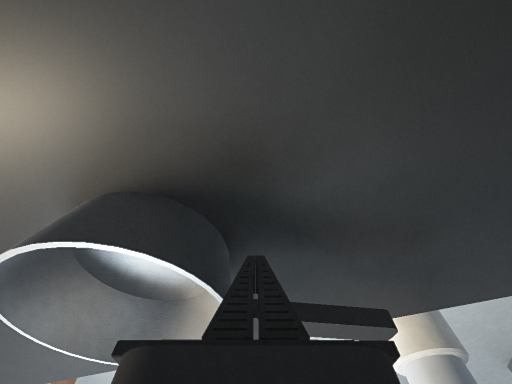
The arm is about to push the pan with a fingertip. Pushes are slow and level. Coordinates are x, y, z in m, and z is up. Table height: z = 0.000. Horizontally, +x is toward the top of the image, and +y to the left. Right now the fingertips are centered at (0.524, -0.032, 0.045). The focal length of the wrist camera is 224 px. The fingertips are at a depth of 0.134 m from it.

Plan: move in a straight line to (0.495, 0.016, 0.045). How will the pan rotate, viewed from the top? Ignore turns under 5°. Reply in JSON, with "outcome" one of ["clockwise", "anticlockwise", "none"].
{"outcome": "none"}

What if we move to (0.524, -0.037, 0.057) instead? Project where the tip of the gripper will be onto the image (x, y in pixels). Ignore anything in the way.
(265, 276)

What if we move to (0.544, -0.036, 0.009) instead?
(262, 194)

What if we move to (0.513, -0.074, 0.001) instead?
(309, 222)
